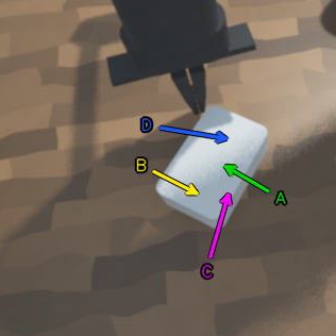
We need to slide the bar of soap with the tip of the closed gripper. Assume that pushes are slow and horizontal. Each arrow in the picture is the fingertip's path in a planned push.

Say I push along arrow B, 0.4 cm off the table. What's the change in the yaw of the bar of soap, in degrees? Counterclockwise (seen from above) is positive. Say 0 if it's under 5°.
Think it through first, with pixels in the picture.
The push goes from (153, 171) to (196, 193).
In the picture, it goes mostly right.
The center of mass is at (215, 165). Projected to the push's height, it's at (216, 169).
The push's line passes below the center of mass.
Pushing right, below the center of mass, turns it counterclockwise.
Answer: 31
